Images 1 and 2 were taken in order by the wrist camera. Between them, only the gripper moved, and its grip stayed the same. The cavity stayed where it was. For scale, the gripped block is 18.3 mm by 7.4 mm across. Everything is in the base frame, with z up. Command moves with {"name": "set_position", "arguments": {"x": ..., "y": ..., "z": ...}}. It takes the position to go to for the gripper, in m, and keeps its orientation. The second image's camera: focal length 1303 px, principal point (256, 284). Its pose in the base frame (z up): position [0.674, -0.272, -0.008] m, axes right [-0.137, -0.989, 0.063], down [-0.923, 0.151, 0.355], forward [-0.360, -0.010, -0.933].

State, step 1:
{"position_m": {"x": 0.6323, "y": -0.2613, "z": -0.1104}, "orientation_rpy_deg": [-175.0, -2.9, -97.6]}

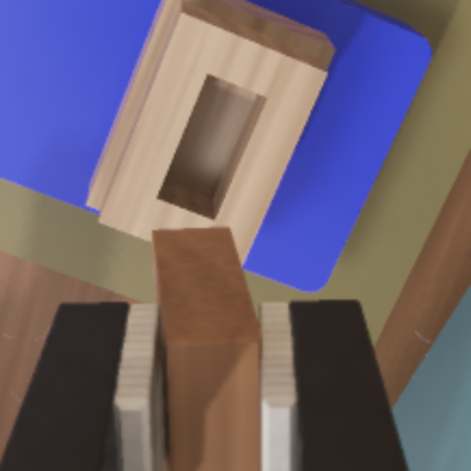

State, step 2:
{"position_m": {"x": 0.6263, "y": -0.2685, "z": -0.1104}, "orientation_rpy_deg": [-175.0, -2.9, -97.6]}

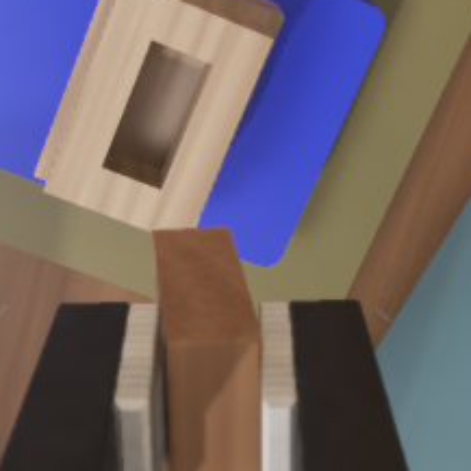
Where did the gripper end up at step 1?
{"x": 0.6323, "y": -0.2613, "z": -0.1104}
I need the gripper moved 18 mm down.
{"name": "set_position", "arguments": {"x": 0.6263, "y": -0.2685, "z": -0.1284}}
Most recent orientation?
[-175.0, -2.9, -97.6]
